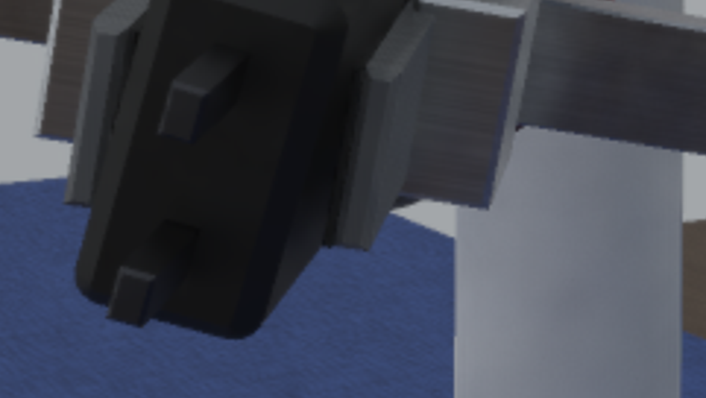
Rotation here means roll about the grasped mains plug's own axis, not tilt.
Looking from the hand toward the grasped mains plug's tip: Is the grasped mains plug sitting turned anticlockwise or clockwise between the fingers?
anticlockwise
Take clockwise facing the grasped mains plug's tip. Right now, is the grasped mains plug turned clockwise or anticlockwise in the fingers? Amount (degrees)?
clockwise, 6 degrees
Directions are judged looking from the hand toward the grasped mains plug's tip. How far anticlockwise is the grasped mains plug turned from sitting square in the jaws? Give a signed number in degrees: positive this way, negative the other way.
6
